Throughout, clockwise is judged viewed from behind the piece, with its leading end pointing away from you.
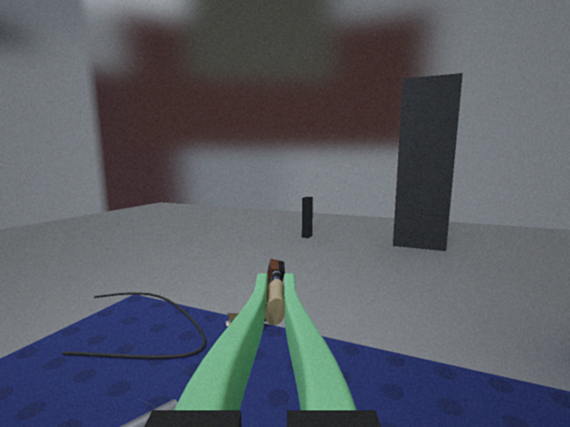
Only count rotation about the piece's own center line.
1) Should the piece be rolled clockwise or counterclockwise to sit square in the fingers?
counterclockwise
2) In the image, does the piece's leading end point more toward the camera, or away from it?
away
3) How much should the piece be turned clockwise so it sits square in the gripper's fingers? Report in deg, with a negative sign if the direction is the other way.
-14
